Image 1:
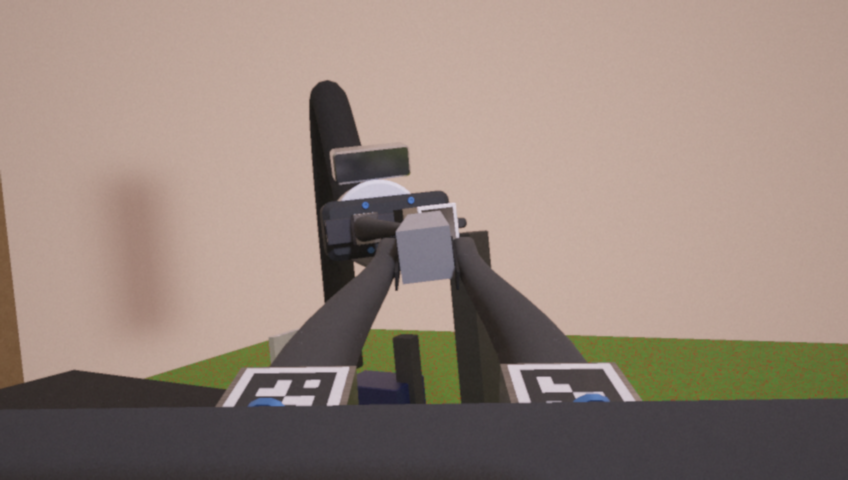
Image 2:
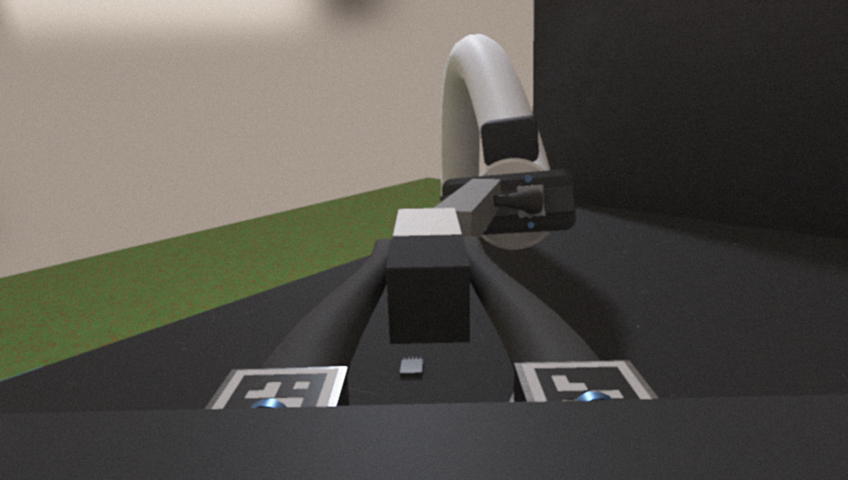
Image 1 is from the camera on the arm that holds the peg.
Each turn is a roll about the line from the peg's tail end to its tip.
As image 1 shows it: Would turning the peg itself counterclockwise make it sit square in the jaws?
No
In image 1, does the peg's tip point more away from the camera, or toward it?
Away
